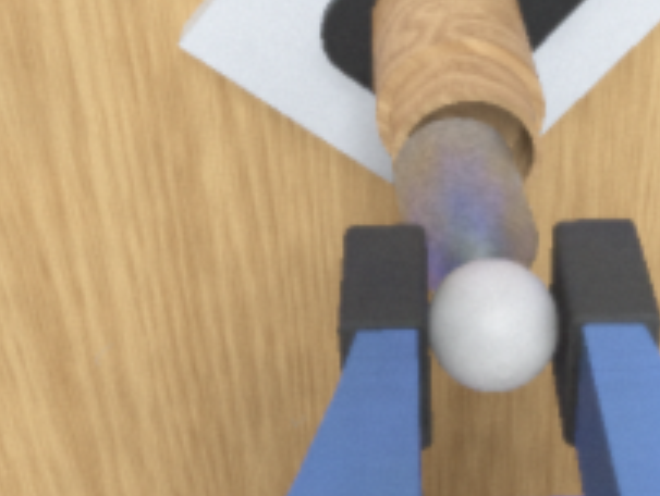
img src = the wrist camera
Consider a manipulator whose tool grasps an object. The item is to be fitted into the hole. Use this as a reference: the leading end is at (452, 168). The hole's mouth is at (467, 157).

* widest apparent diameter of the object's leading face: 114 px
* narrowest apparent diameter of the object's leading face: 93 px
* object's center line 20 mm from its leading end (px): (474, 254)
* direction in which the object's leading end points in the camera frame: [-0.09, -0.51, 0.86]
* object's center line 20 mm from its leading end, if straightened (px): (465, 256)
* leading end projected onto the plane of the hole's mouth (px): (450, 153)
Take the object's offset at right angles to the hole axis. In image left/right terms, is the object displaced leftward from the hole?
Yes
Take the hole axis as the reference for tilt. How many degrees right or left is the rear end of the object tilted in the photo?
3° right.
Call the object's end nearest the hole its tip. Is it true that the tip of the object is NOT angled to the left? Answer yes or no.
no
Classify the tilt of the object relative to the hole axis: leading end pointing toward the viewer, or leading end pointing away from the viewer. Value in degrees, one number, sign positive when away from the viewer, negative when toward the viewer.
0
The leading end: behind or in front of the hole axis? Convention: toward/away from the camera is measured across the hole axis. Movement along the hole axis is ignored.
in front
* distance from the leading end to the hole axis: 2.7 mm
